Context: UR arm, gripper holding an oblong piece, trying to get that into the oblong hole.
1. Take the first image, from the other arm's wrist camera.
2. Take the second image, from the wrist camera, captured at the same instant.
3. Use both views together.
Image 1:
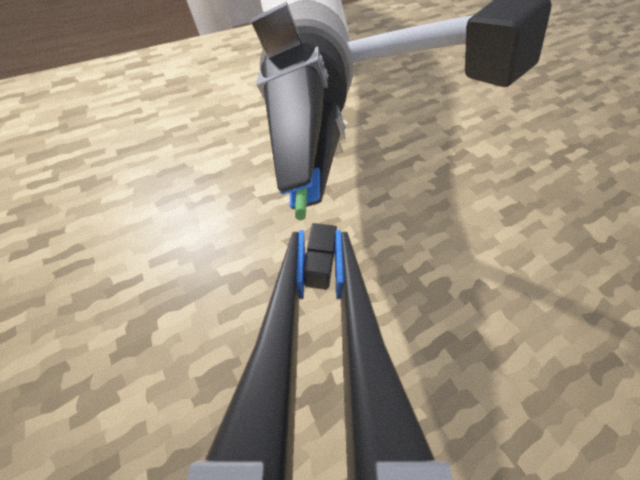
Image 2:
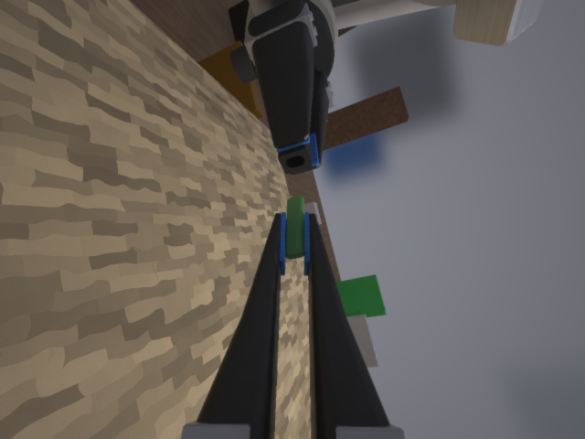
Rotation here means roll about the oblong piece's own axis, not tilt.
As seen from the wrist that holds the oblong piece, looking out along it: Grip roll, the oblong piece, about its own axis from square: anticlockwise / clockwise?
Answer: anticlockwise
